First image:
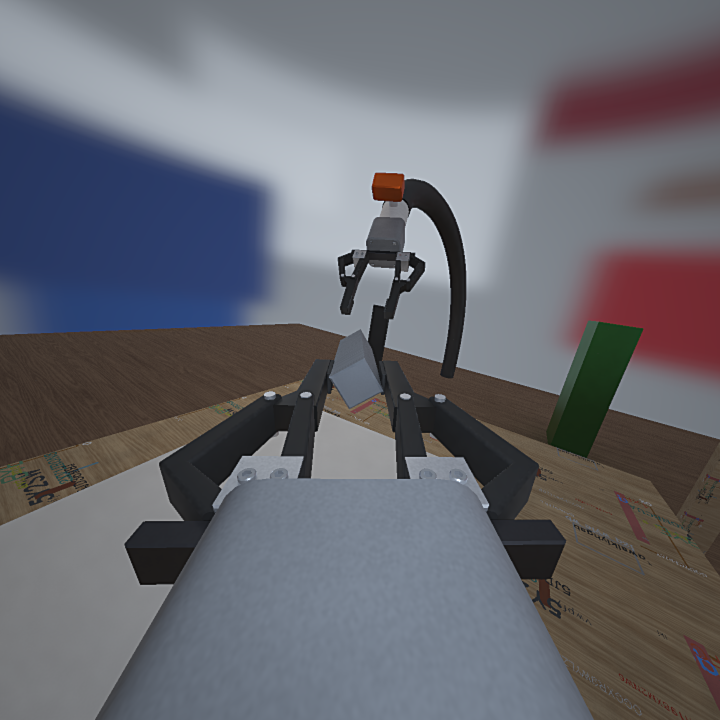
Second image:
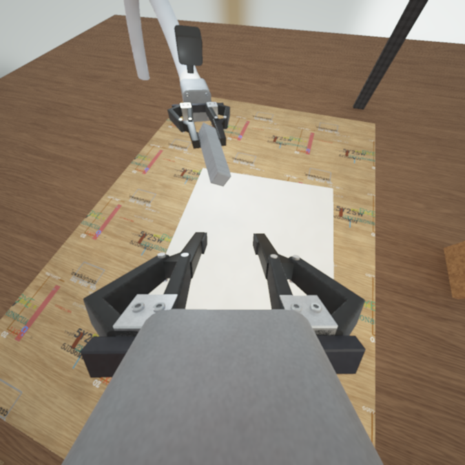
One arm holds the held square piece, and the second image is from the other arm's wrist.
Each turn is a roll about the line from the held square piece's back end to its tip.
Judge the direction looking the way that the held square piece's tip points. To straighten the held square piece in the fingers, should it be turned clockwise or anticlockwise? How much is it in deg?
clockwise, 31°

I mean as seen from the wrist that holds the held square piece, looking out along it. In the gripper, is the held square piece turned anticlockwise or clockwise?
anticlockwise
